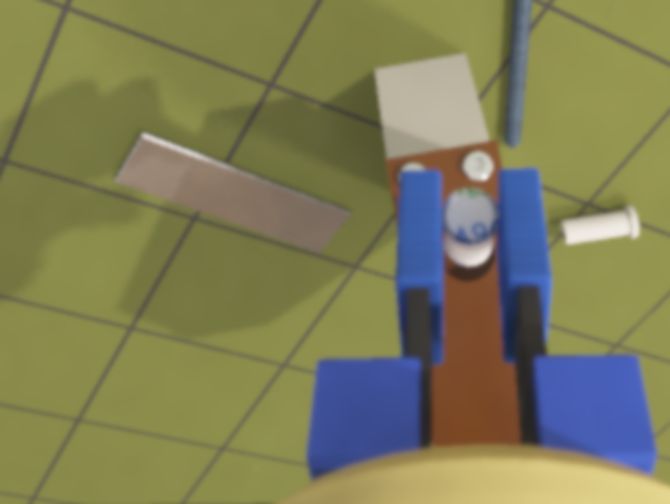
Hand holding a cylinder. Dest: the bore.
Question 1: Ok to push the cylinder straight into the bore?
Yes. It's lined up and straight, so slide it straight in.
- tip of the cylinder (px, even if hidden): (468, 242)
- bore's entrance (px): (467, 253)
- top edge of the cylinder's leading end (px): (468, 222)
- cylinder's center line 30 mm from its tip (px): (470, 218)
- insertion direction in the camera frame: [0.02, 0.25, 0.97]
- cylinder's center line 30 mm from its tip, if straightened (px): (470, 218)
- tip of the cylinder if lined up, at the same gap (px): (467, 242)
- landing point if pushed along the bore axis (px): (467, 253)
